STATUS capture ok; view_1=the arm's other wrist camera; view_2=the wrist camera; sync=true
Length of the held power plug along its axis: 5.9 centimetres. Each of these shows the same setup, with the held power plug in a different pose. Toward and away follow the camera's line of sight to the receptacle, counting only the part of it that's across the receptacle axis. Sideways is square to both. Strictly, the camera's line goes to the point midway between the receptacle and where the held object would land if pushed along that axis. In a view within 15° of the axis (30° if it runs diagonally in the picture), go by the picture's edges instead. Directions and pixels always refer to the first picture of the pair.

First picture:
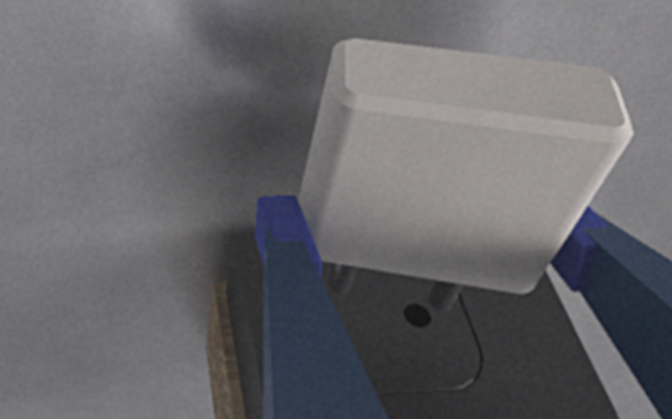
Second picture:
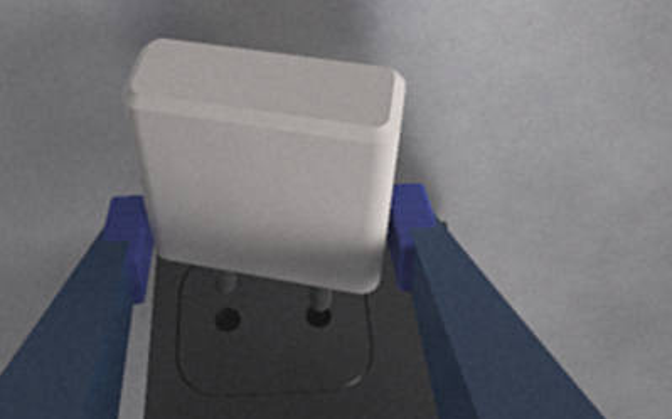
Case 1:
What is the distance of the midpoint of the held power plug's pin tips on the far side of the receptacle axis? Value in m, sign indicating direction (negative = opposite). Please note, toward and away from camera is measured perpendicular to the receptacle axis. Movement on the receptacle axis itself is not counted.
-0.0018
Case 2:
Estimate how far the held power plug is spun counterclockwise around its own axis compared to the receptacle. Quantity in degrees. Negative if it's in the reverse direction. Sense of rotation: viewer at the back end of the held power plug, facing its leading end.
-14
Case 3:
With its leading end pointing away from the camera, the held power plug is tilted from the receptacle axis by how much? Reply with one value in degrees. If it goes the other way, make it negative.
0

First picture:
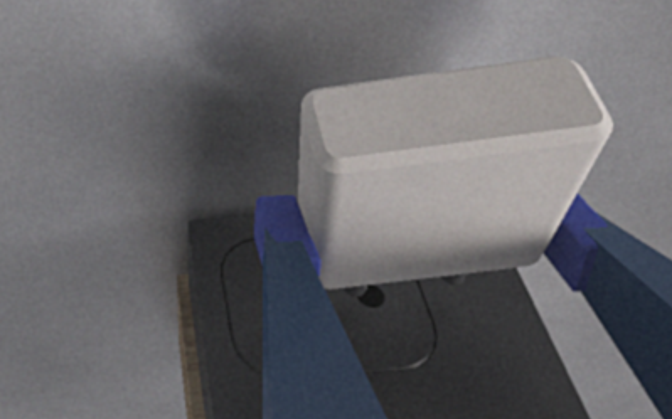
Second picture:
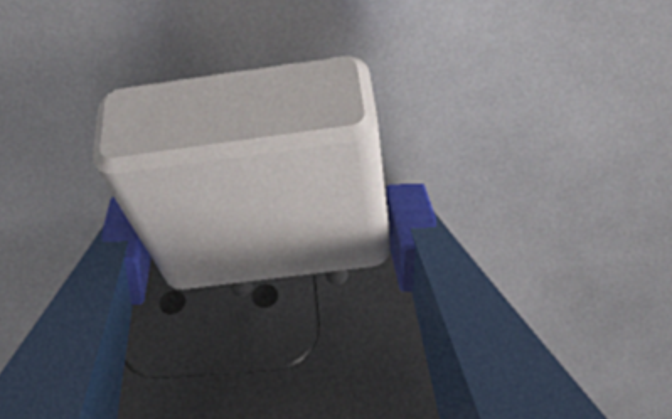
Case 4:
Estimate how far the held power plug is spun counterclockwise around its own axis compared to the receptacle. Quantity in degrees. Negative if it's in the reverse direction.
0
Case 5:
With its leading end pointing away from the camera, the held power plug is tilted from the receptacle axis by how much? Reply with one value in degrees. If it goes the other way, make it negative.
10

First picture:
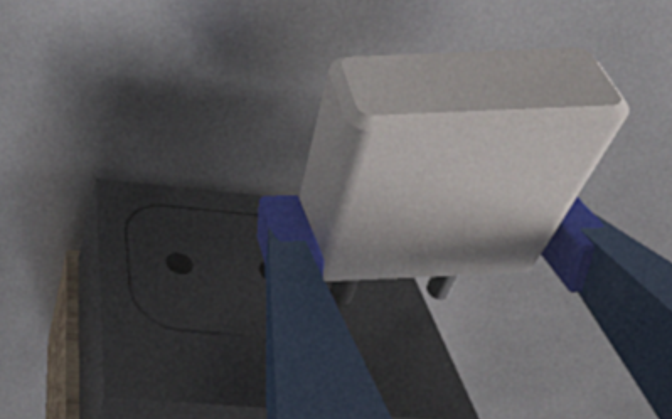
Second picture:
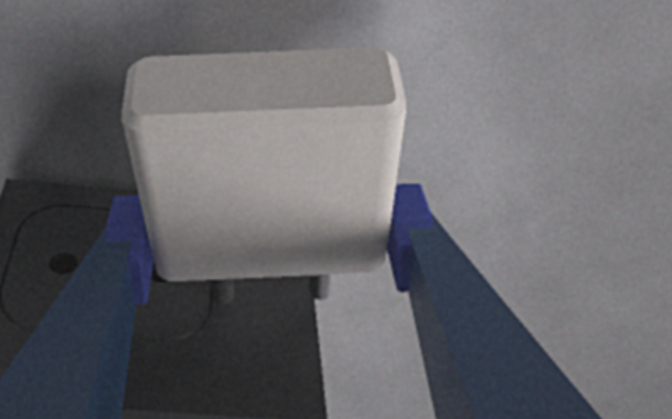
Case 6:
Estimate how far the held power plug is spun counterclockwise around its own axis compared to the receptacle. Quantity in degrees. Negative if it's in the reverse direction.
0
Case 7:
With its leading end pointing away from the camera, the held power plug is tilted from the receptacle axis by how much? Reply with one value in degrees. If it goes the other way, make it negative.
14

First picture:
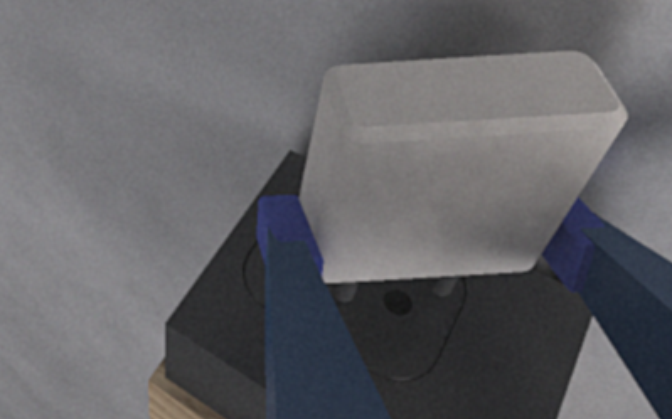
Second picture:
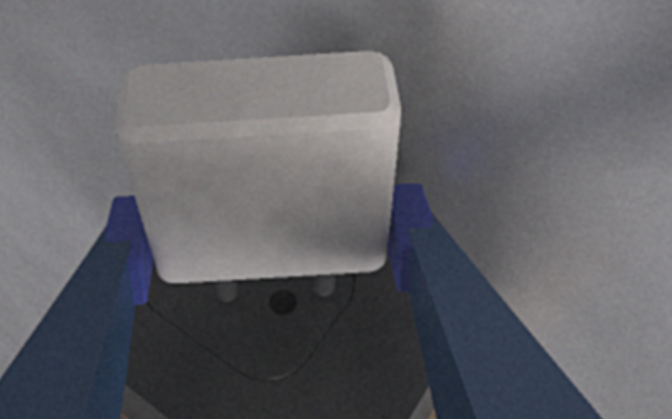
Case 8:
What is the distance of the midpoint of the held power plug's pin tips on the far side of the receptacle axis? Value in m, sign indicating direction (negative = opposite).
-0.0006
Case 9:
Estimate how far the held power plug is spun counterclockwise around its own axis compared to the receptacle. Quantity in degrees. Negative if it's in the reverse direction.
39
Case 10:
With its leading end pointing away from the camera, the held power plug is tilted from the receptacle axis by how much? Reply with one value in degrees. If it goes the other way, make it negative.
0
